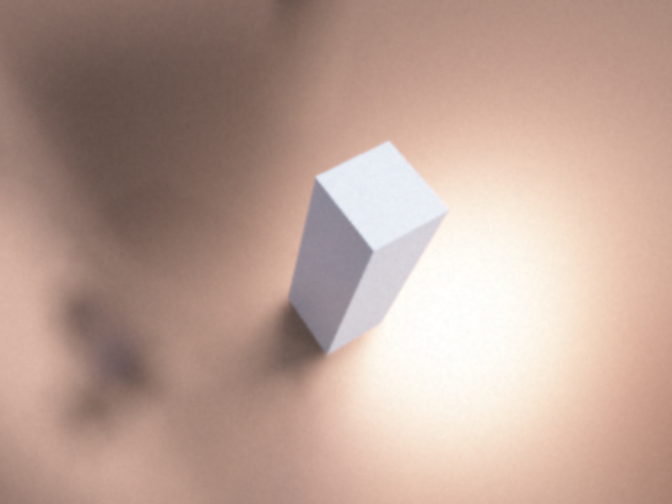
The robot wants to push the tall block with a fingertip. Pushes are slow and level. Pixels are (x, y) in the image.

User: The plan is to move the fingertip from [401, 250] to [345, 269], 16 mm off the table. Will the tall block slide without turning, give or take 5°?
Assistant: No.

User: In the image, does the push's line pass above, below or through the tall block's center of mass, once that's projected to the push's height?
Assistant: Above it

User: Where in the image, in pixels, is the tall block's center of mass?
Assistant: [354, 261]

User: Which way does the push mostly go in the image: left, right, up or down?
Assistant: left
